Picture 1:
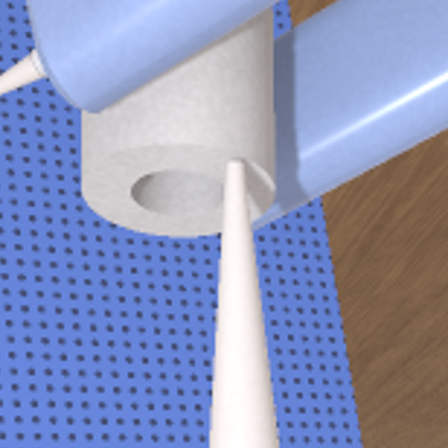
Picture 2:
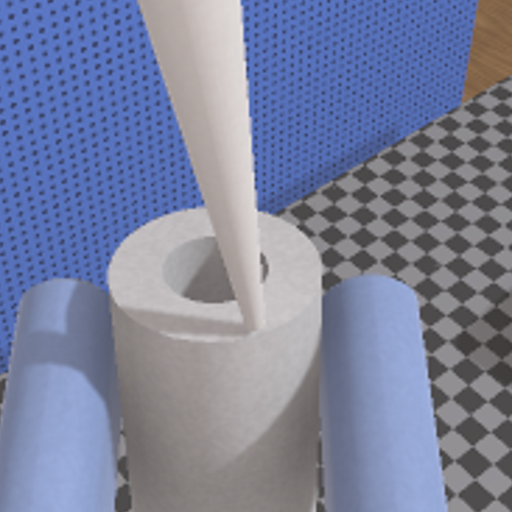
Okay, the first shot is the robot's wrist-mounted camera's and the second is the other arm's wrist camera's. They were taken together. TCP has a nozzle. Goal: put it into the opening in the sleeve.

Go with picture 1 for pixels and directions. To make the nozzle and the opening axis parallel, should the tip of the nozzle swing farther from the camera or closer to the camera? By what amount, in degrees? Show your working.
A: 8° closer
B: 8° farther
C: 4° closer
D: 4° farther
If it were straight, the nozzle would be seen about 62° from end-on
It's seen about 70° from end-on
Its rear end leans 70 - 62 = 8° farther from the camera, so its tip points closer to the camera
So: B
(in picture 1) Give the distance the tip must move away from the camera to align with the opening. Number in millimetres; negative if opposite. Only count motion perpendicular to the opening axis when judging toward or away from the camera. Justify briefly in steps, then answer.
Picture 1: tip at (234, 164), opening at (178, 193)
Picture 2: tip at (255, 324), opening at (215, 268)
Let g be the gap along the axis, d the offset away from picture 1's camera, and s the offset to the right in picture 1
s ≈ 6.4 mm
In picture 1 it looks -3.2 mm out along the axis: 0.89 g + 0.46 d - 0.01 s = -3.2
In picture 2 it looks 3.7 mm across the axis (right is positive): -0.83 d - 0.55 s = 3.7
Solving: g = 1.0 mm, d = -8.7 mm
So: 8.7
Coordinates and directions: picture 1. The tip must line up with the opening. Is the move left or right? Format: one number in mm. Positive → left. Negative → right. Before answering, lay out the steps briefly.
Tip at (234, 164), opening at (178, 193)
Gap along the axis ≈ 0.9 mm
Pushed straight in, it lands at (234, 156)
Its miss has a component of 56.0 px right
Scale that way ≈ 8.73 px/mm
Offset = 56.0 / 8.73 = 6.4 mm
So: 6.4
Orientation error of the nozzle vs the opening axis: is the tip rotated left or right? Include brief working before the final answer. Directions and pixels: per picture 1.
Tip at (234, 164)
30 mm back along its center line: (243, 435)
If it were straight, that would be at (237, 426)
The difference has a component of 7.8 px right
At about 9.16 px/mm, that's 7.8 / 9.16 = 0.9 mm
Its rear end leans asin(0.9 / 30) = 2° that way, so its tip points left
So: Left
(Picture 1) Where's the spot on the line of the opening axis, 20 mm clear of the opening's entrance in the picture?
(179, 356)
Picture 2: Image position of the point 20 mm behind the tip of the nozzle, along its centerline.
(220, 150)
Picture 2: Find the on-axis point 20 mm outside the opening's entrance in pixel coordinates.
(208, 107)
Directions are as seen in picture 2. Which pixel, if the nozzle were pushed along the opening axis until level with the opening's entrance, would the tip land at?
(255, 331)
